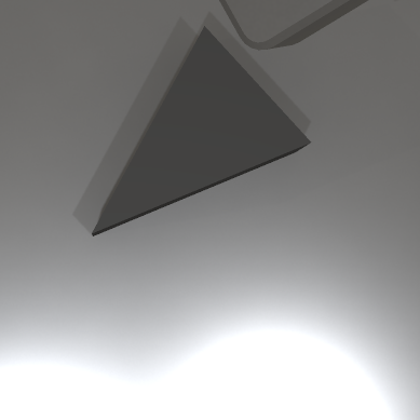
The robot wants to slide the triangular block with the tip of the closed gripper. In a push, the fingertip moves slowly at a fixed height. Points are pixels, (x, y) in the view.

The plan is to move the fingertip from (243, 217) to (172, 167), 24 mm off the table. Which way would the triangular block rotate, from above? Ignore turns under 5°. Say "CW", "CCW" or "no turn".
CW
